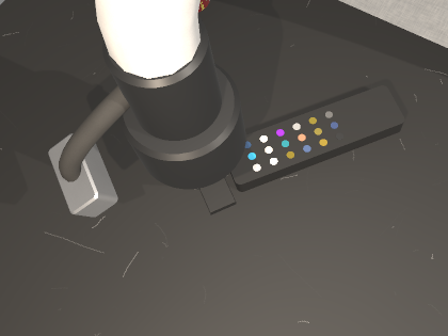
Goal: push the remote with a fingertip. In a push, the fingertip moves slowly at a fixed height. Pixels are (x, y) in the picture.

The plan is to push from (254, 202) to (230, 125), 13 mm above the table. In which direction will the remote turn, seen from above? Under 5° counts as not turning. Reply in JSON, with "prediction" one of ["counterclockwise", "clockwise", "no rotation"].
{"prediction": "clockwise"}

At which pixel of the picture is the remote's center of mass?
(313, 137)

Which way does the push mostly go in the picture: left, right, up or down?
up
